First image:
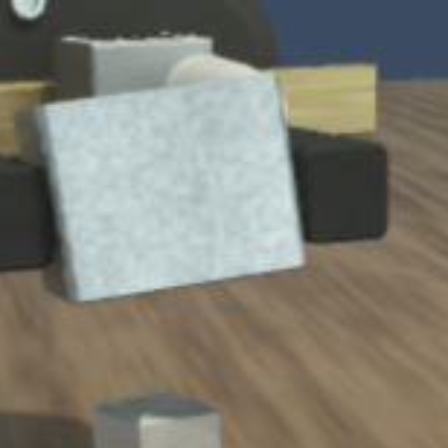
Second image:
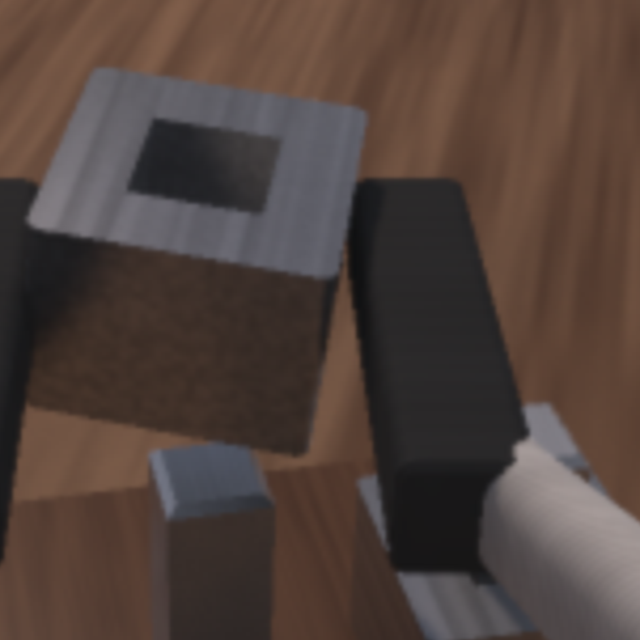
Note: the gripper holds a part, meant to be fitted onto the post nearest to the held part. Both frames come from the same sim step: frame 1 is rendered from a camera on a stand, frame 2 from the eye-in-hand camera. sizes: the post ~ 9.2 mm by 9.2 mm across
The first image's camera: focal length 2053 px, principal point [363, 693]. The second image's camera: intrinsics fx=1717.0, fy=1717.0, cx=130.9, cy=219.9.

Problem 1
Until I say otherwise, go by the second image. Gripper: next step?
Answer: Swing the part's tail end 4 degrees left and 7 degrees away from the camera, pivoting on its lower end. Twist it 21 degrees counterclockwise, as seen from its tail end. Move the part 1.9 mm right and 1.5 mm toward the camera. Then slide it straight on.

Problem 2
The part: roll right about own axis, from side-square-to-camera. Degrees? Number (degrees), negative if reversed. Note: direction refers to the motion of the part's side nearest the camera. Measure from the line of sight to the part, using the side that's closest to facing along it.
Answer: -7

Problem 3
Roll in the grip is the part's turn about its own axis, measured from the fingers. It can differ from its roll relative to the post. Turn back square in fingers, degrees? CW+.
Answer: -10°
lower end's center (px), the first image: [171, 280]
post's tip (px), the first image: [154, 403]
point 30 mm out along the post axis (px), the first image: [137, 93]
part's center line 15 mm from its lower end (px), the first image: [145, 123]
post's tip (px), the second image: [210, 471]
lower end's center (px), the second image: [188, 341]
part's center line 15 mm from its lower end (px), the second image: [202, 194]
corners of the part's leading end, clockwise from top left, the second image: [86, 237], [340, 281], [307, 462], [20, 408]
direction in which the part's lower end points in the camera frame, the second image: [-0.05, 0.80, 0.60]
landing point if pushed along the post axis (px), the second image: [188, 459]
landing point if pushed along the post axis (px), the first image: [177, 403]

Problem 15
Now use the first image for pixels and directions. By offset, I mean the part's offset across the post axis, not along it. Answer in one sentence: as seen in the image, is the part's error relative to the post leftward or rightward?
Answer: Its error is rightward.

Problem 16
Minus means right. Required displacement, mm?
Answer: 2.3 mm
